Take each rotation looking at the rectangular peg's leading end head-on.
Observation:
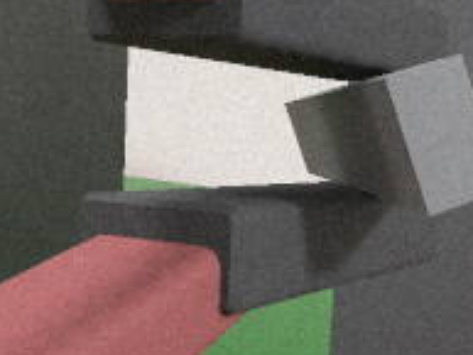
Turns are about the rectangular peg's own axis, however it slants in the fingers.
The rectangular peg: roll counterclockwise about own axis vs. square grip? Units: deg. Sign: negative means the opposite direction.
-21
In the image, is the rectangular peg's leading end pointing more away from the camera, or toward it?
away
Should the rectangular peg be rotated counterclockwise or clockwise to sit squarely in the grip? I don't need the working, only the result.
counterclockwise
